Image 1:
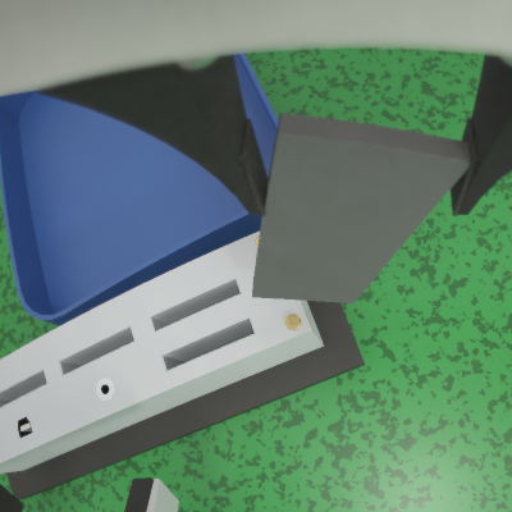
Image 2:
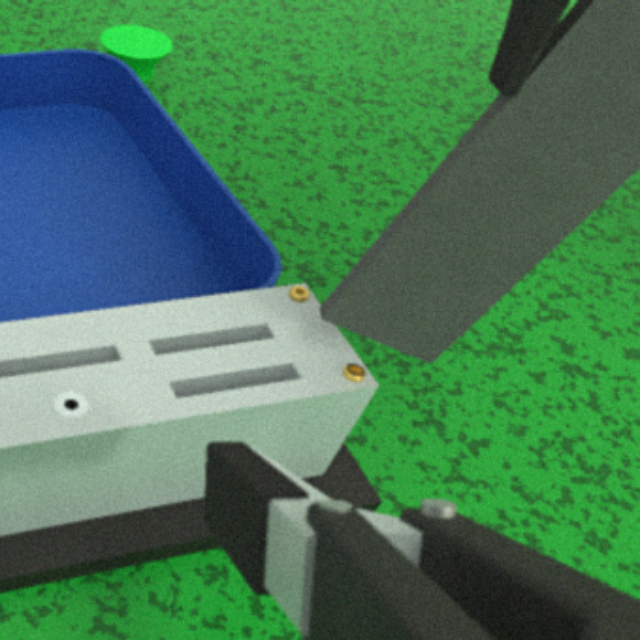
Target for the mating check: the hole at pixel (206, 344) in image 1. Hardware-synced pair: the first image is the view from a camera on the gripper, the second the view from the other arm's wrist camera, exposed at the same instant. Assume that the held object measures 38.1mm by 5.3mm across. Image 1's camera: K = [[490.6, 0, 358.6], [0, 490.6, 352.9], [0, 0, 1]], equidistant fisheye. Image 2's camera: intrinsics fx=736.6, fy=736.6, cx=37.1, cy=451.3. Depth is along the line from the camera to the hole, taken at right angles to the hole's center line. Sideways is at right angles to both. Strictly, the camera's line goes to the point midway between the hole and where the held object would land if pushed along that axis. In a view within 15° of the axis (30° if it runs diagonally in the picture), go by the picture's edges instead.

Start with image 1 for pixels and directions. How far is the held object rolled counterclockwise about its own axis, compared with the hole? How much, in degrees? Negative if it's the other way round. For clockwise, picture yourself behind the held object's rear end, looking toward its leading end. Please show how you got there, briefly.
Across its leading end, its midline runs from (252, 290) to (353, 297)
Matched to the hole, that would run from (255, 309) to (350, 279)
So it's rolled about 22° clockwise
Final answer: -22

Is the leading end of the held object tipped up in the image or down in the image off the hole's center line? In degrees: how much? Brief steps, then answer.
Leading end at (303, 293)
50 mm back along its center line: (329, 238)
If it were straight, that would be at (276, 250)
The difference has a component of 12.9 px up in the image
At about 3.41 px/mm, that's 12.9 / 3.41 = 3.8 mm
Its rear end leans asin(3.8 / 50) = 4° that way, so its leading end points down in the image
Final answer: Down, 4°

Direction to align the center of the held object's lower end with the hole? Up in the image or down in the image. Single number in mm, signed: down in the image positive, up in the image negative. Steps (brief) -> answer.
Leading end at (303, 293), hole at (206, 344)
Gap along the axis ≈ 7.3 mm
Pushed straight in, it lands at (306, 298)
Its miss has a component of 44.7 px up in the image
Scale that way ≈ 2.53 px/mm
Offset = 44.7 / 2.53 = 17.7 mm
Final answer: +17.7
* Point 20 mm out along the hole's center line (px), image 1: (187, 336)
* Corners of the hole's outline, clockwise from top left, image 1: (161, 355), (248, 317), (254, 333), (166, 370)
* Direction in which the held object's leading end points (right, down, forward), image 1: [-0.25, 0.19, 0.95]
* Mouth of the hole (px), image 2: (236, 378)
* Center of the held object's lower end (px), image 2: (375, 336)
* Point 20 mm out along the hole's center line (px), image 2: (257, 327)
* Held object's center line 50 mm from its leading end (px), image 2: (513, 191)
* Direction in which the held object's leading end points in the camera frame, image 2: [-0.35, 0.60, 0.71]
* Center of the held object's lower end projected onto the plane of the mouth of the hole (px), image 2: (364, 354)

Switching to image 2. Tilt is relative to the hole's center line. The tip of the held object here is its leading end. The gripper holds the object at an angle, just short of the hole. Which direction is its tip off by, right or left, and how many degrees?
Left, 13 degrees

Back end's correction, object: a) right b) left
b

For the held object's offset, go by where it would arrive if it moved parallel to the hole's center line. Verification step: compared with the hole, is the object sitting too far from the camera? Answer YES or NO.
YES
